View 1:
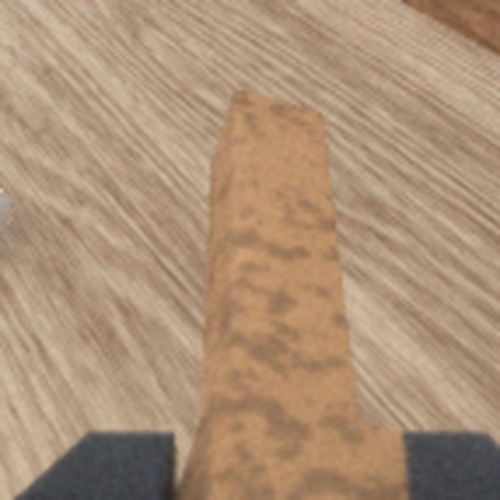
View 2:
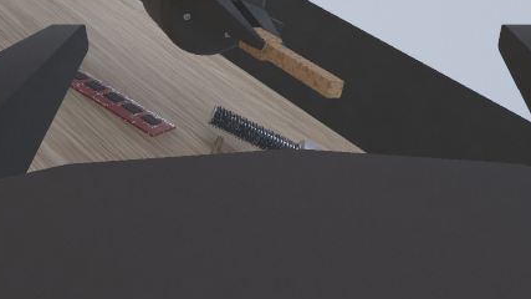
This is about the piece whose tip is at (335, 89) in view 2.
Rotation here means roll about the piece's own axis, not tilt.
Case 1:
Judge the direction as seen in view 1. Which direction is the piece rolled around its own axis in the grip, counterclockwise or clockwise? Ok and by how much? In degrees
clockwise, 18 deg
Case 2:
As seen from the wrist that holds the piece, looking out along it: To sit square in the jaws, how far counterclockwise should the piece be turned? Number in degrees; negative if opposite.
+18
